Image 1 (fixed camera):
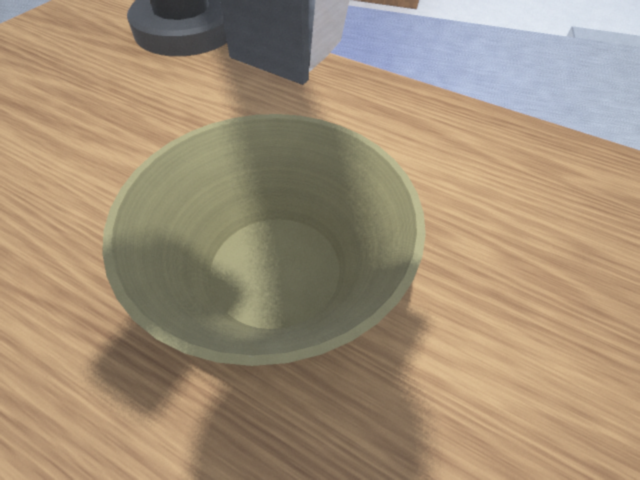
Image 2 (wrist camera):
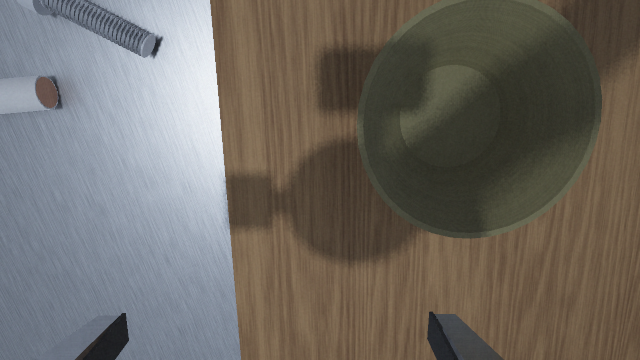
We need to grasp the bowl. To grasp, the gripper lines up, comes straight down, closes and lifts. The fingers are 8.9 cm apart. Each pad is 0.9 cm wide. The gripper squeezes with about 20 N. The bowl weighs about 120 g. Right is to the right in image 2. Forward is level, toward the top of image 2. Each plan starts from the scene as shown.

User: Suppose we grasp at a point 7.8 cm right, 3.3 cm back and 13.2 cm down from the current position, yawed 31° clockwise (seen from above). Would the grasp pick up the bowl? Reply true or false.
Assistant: false

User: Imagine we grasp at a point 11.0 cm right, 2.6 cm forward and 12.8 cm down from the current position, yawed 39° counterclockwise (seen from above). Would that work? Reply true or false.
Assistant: false
